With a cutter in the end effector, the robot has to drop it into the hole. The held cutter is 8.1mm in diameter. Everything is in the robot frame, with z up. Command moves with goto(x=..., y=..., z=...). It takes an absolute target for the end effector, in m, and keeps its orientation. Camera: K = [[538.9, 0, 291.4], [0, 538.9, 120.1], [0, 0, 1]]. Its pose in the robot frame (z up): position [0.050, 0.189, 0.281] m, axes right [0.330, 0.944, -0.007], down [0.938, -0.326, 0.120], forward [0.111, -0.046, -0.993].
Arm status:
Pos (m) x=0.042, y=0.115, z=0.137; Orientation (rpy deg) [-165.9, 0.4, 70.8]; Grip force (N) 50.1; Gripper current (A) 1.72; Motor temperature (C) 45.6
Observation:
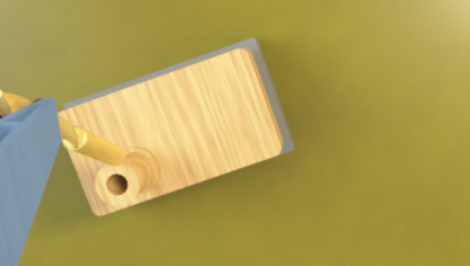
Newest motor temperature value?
45.6 C
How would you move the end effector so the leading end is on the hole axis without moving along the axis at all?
goto(x=0.053, y=0.111, z=0.137)
